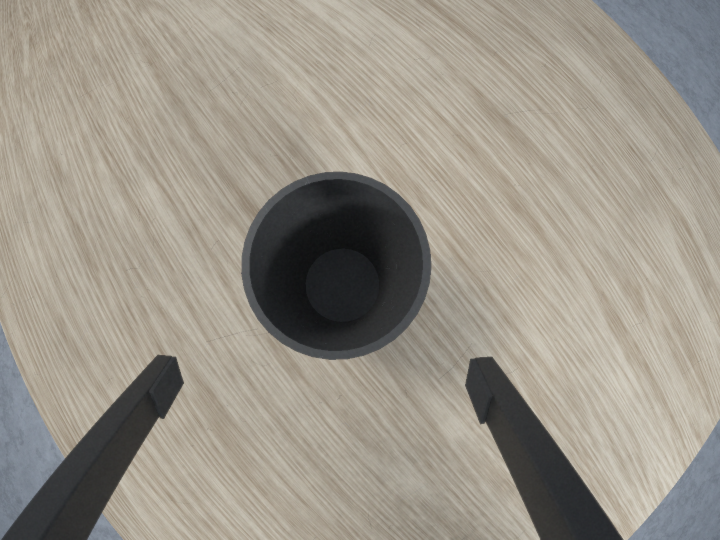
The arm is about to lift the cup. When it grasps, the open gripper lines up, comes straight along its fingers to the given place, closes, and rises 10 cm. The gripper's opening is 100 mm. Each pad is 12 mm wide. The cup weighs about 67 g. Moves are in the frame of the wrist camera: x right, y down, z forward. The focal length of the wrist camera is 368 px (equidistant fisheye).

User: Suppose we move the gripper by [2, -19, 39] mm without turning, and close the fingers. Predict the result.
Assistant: It's held firmly, and lifts cleanly.

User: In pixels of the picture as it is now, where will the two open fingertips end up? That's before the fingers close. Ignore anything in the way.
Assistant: [221, 307] and [447, 306]

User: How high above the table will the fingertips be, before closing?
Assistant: 81 mm
